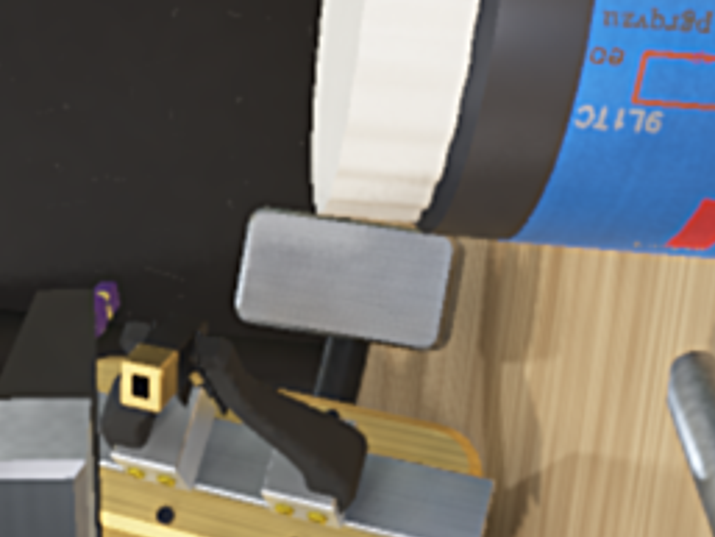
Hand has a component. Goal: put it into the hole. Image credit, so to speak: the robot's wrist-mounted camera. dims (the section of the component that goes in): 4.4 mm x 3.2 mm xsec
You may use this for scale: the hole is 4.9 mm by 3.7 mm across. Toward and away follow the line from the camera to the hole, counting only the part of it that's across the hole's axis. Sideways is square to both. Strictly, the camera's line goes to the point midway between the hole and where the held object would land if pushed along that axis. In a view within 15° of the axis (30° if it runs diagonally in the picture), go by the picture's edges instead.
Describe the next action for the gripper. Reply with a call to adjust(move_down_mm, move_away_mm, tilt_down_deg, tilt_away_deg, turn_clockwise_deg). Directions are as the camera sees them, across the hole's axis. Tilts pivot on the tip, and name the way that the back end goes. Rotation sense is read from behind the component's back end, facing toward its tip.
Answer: adjust(15.5, 18.8, -5, 3, 9)
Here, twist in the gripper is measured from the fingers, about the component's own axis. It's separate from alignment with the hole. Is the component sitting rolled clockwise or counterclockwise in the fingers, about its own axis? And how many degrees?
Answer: Unclear from this view: somewhere between 3 degrees counterclockwise and 37 degrees counterclockwise. I'd look again from closer, or from another side.
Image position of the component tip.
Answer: (109, 294)
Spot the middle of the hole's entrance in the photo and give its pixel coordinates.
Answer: (140, 386)
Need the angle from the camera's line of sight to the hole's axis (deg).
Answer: 35
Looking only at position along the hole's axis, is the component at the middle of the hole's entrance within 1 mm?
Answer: No
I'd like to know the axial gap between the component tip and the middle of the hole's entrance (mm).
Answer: 15
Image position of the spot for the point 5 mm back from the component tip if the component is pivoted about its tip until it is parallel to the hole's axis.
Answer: (96, 305)
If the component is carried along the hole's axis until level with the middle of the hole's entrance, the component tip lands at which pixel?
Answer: (144, 264)
